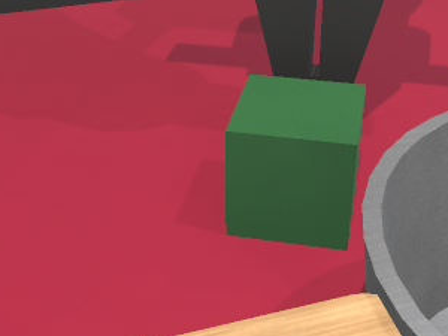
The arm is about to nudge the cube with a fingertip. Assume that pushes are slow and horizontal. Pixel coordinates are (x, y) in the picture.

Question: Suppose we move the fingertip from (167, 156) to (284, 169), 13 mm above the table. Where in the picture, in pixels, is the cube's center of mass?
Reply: (296, 159)

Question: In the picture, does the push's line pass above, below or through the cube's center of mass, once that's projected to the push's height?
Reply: Through it

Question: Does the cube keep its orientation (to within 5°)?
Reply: Yes.
